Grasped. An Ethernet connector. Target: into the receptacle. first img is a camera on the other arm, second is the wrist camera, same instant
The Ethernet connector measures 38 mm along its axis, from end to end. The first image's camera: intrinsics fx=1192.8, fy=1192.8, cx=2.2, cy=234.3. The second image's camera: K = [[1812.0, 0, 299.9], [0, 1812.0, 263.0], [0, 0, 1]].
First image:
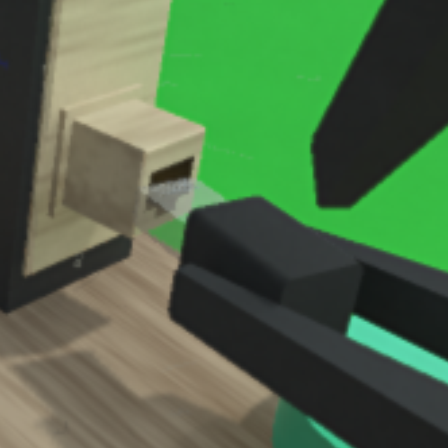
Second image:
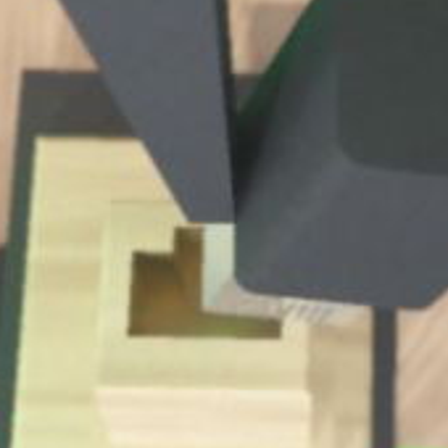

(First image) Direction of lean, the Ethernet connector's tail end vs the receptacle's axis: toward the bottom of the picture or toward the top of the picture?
down
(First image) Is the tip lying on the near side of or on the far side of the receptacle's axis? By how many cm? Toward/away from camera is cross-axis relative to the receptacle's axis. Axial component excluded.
near side, 0.5 cm
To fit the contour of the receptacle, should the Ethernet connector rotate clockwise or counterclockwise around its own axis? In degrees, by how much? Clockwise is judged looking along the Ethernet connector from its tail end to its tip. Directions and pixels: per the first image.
clockwise, 1°
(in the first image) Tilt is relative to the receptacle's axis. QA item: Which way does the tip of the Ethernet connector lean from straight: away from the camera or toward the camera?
The tip leans 15° away from the camera.
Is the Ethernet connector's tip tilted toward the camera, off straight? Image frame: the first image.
No.
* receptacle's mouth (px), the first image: [170, 183]
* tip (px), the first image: [162, 199]
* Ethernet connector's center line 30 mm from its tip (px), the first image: [279, 287]
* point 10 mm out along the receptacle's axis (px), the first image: [217, 204]
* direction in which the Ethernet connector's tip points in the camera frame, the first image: [-0.47, -0.45, 0.76]
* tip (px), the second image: [274, 279]
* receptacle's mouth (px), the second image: [206, 295]
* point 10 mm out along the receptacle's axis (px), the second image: [199, 249]
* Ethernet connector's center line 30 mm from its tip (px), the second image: [407, 123]
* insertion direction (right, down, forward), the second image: [0.00, 0.36, 0.93]
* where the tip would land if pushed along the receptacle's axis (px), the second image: [274, 291]
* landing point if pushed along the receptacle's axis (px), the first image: [149, 193]
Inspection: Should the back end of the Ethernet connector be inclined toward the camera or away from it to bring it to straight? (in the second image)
The back end should be inclined 2° away from the camera.
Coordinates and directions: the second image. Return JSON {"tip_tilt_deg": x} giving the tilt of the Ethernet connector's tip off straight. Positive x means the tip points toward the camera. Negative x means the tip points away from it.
{"tip_tilt_deg": -2}
